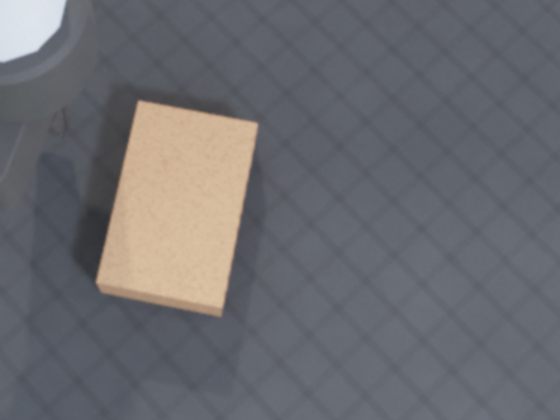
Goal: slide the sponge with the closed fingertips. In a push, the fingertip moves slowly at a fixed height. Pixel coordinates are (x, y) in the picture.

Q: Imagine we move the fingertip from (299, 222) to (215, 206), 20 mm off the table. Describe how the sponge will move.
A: It slides along with almost no turn.
